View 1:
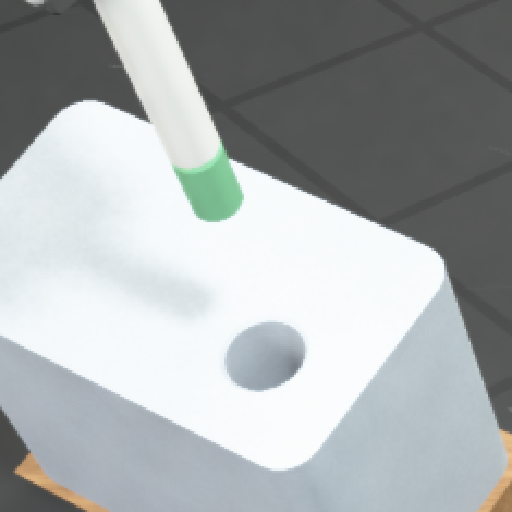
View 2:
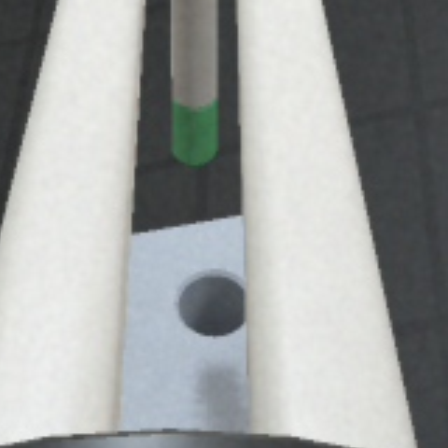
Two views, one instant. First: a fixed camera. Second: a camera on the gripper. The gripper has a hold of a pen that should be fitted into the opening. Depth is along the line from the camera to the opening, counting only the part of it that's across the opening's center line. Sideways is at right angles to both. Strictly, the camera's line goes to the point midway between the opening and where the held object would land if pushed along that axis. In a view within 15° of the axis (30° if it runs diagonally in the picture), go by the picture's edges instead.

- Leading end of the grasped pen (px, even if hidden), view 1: [219, 205]
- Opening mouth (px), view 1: [263, 353]
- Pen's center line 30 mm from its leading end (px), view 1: [151, 55]
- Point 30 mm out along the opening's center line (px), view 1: [205, 228]
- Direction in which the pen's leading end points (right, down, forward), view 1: [0.14, 0.50, 0.85]
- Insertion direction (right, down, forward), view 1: [0.14, 0.50, 0.85]
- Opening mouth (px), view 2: [214, 302]
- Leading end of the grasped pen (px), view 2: [194, 152]
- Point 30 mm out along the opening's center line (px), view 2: [214, 163]
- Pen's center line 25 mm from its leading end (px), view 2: [194, 25]
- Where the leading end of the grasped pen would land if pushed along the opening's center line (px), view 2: [195, 301]
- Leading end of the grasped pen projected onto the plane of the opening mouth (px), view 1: [281, 340]
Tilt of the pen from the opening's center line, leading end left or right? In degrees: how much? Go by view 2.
0°
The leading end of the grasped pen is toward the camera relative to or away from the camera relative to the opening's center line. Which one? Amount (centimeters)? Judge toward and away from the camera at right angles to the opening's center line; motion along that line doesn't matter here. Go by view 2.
Away, 0.03 cm
